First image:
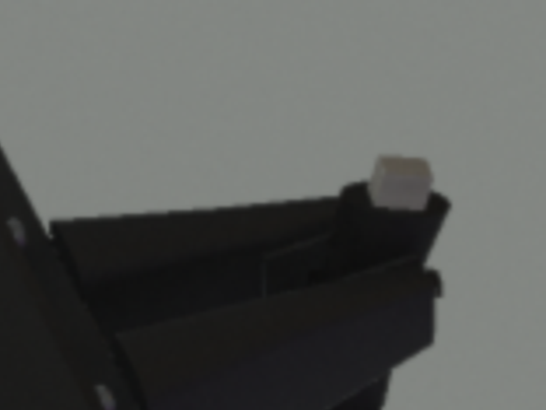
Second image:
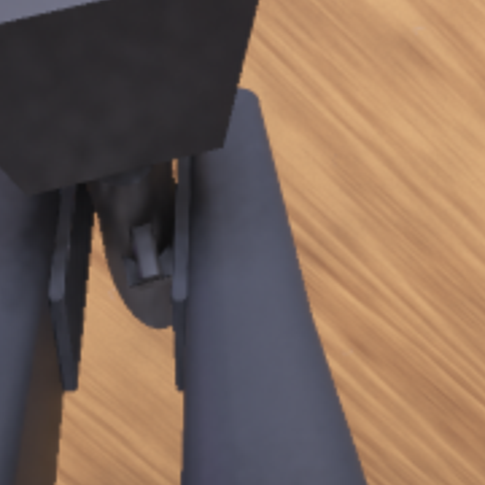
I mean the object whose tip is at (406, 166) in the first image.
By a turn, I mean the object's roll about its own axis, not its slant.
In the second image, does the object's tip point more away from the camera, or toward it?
away
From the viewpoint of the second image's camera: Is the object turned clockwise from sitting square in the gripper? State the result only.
no
